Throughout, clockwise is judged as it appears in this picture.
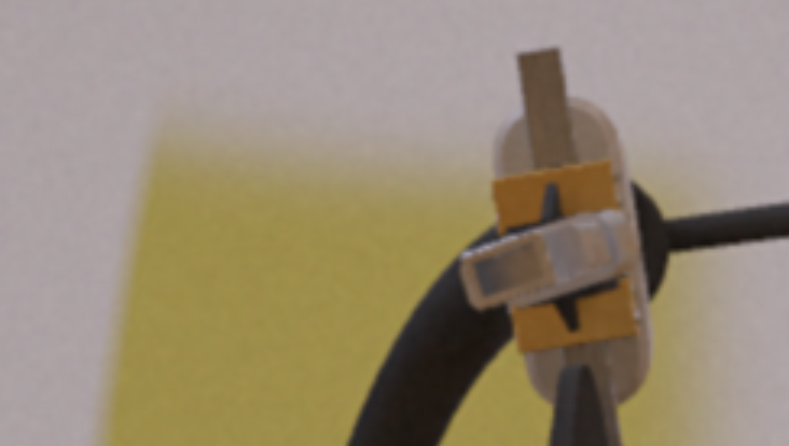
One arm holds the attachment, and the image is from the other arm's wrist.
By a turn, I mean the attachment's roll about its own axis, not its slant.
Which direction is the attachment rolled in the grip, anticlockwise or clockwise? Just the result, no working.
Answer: anticlockwise
